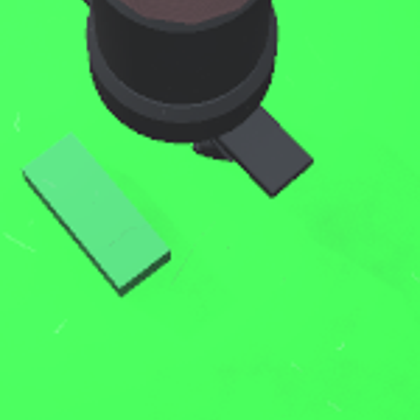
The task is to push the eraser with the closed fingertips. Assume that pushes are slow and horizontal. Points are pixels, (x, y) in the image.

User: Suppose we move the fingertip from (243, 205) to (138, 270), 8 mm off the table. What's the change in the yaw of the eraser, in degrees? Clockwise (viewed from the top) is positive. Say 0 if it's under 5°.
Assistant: 32
